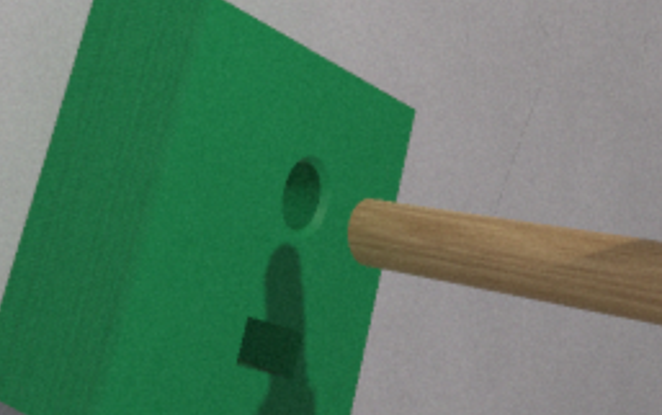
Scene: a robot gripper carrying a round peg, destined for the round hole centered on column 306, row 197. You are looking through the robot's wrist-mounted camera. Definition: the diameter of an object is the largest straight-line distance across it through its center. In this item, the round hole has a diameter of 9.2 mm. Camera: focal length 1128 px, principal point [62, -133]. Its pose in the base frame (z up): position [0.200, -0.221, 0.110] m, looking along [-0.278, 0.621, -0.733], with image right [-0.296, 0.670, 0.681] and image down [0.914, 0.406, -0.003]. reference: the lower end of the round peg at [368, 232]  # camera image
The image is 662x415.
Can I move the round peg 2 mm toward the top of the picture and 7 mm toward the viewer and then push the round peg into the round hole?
No. That move goes the wrong way. Tilt the round peg's back end 4 degrees toward the bottom of the picture and 6 degrees away from the viewer, pivoting on its tip. Move the round peg 2 mm toward the top of the picture and 7 mm away from the viewer. Then guide it straight in.
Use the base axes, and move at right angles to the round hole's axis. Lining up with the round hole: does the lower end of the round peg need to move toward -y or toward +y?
+y
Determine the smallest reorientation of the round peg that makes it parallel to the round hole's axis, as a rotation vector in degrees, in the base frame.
[-7, 4, 0]
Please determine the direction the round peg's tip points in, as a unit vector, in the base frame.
[0.06, 0.12, -0.99]
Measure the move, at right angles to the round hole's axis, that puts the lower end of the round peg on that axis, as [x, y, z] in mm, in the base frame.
[-2.8, 6.5, 0.0]
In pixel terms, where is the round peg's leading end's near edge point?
[348, 227]
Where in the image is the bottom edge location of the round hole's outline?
[299, 231]
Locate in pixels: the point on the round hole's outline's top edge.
[313, 163]
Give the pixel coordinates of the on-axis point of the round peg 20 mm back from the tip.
[520, 258]
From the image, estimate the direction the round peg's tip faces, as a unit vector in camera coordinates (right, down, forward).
[-0.61, 0.11, 0.78]
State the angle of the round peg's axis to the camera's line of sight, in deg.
53
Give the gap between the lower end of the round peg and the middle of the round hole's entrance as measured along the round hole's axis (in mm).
14
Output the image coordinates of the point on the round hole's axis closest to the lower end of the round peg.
[399, 220]
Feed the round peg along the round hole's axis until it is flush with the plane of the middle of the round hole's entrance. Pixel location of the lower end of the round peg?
[275, 207]
